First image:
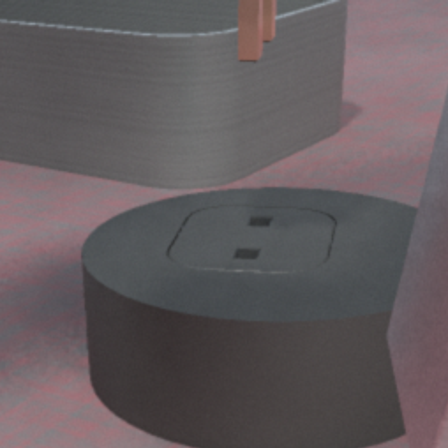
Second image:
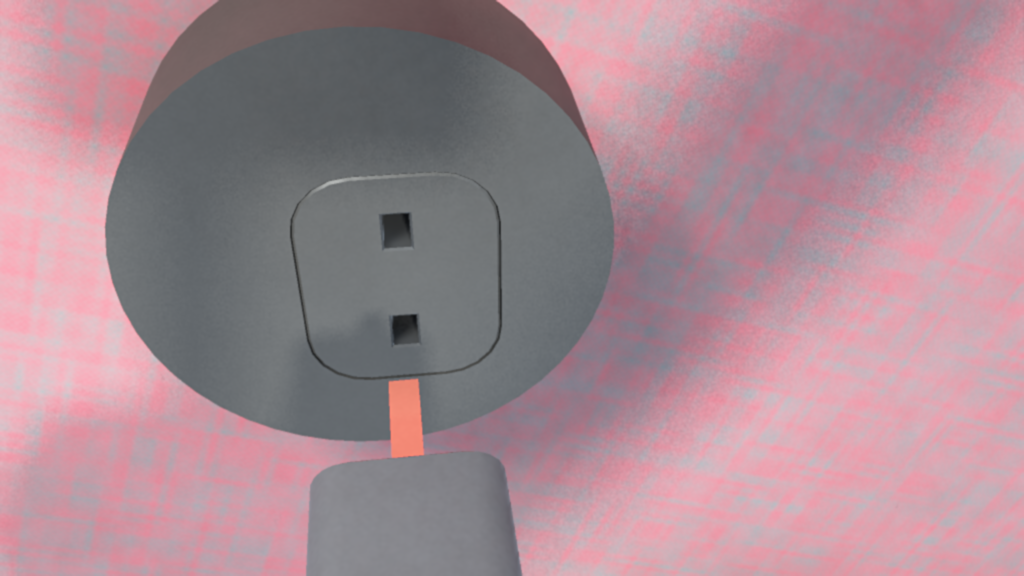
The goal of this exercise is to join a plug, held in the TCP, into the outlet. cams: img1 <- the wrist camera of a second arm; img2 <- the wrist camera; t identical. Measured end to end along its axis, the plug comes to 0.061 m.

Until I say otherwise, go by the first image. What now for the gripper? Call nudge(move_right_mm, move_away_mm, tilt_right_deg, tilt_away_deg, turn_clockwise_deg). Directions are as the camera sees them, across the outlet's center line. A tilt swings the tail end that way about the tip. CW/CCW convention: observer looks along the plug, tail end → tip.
nudge(0.0, -0.1, 0, 0, 0)

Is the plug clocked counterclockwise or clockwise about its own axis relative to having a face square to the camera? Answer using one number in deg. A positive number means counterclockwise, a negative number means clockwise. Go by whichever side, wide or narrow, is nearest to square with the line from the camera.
-7
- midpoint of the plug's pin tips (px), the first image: (257, 49)
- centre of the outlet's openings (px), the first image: (253, 236)
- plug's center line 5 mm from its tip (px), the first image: (257, 24)
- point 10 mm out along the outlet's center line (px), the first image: (254, 193)
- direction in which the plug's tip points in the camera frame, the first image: [0.03, 0.86, 0.52]
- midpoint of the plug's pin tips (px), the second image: (409, 449)
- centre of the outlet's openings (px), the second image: (401, 283)
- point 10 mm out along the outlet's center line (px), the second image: (403, 318)
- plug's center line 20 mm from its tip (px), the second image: (416, 561)
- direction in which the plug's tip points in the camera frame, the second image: [-0.13, -0.60, 0.79]
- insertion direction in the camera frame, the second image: [-0.12, -0.60, 0.79]
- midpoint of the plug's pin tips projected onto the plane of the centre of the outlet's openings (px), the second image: (401, 283)
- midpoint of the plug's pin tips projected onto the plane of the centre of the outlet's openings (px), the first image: (253, 236)
